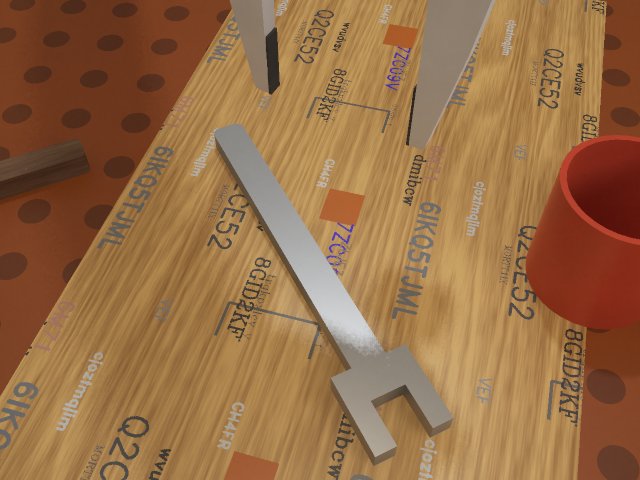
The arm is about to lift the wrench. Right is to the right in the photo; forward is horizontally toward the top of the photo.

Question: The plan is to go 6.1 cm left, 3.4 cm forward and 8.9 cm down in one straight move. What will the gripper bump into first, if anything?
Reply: Nothing
